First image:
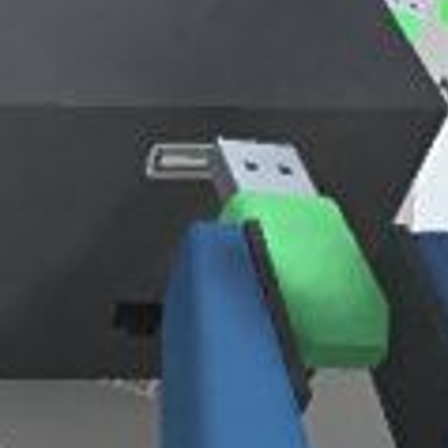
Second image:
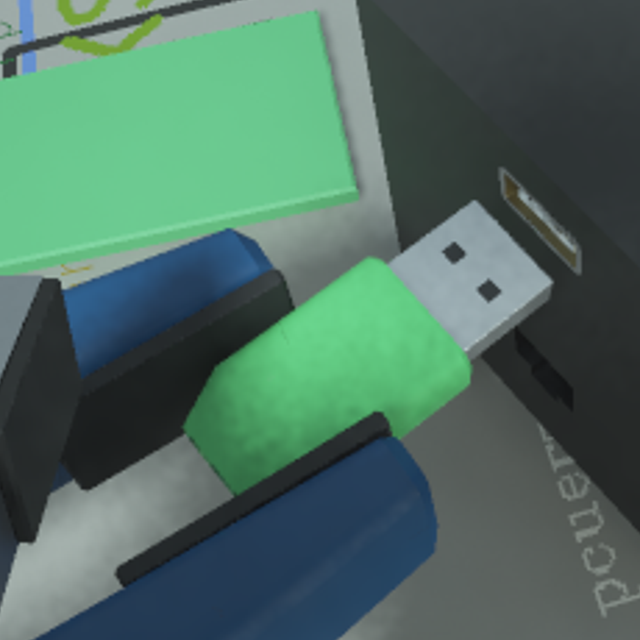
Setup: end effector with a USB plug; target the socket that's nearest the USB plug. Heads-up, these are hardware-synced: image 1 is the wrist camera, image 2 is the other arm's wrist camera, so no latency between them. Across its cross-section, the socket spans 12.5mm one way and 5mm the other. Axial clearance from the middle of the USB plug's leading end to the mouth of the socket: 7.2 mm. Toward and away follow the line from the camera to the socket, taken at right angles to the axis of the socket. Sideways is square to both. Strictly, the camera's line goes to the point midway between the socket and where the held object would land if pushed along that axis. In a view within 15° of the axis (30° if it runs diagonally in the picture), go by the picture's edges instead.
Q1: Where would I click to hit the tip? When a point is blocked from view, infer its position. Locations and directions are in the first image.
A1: (248, 154)

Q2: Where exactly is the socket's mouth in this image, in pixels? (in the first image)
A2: (194, 160)

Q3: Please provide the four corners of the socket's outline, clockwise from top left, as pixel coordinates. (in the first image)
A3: (157, 147), (238, 148), (229, 173), (150, 173)

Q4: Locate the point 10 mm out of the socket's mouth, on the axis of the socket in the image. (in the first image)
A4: (208, 205)

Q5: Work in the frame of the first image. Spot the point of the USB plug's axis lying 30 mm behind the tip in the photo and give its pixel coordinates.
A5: (322, 311)

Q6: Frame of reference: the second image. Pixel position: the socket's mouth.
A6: (540, 220)

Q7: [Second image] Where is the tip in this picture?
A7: (513, 248)

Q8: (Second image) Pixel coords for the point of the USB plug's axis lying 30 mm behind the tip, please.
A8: (276, 426)

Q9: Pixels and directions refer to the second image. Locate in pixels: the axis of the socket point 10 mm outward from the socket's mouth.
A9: (466, 269)

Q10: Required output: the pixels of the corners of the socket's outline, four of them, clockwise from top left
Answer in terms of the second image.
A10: (503, 171), (576, 245), (576, 270), (505, 196)

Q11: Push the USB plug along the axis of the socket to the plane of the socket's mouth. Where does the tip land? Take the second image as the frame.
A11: (567, 211)

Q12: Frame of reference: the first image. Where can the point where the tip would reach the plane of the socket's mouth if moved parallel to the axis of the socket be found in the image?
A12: (237, 122)

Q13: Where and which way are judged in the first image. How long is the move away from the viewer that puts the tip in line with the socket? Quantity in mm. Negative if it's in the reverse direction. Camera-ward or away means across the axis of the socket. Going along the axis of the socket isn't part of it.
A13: 4.2

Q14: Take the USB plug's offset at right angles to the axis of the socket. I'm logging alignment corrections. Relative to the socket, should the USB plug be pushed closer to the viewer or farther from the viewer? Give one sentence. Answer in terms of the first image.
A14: It should be pushed farther from the viewer.

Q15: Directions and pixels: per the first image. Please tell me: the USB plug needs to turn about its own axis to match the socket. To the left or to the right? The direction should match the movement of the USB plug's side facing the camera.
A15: left

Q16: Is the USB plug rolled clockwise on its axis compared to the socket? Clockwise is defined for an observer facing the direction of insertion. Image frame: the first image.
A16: yes

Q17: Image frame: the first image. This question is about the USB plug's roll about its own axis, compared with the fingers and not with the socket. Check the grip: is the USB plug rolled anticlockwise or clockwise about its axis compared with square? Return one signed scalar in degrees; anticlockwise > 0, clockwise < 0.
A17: -9
